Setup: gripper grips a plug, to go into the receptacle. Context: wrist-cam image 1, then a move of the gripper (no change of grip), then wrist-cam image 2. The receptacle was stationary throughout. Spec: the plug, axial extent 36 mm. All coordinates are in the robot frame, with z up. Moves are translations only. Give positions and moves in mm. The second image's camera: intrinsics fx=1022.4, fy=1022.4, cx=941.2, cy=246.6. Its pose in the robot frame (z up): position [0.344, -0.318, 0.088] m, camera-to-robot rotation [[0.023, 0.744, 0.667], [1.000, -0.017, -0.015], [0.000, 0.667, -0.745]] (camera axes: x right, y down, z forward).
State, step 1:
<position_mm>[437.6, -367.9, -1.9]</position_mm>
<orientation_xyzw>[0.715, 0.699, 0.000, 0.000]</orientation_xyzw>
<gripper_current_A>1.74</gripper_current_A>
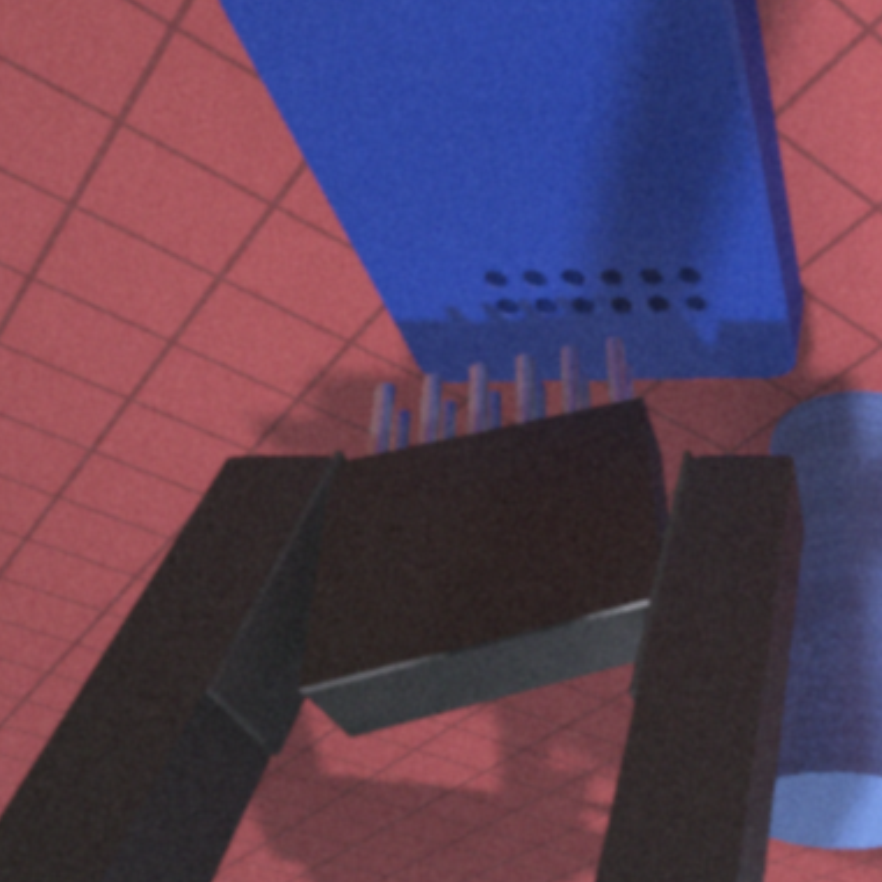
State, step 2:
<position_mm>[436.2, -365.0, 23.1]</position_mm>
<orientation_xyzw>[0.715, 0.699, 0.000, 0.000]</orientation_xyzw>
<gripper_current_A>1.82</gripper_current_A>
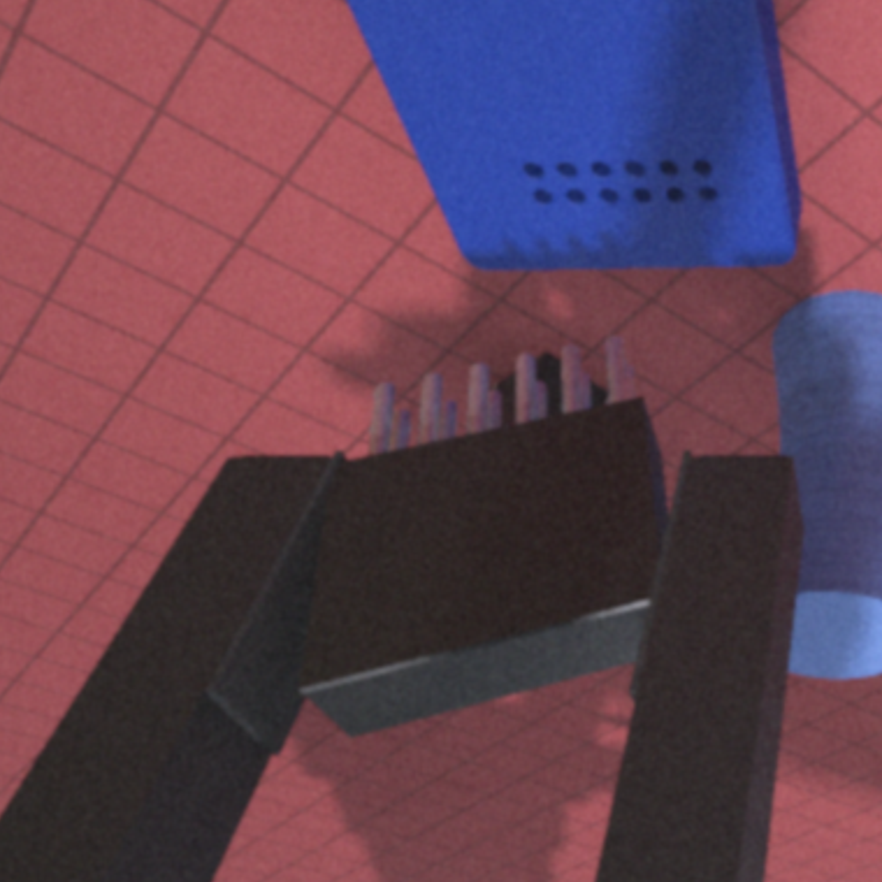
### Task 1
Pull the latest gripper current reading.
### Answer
1.82 A

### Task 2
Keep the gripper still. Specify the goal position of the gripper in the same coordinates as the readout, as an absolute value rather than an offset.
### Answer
[436.2, -365.0, 23.1]
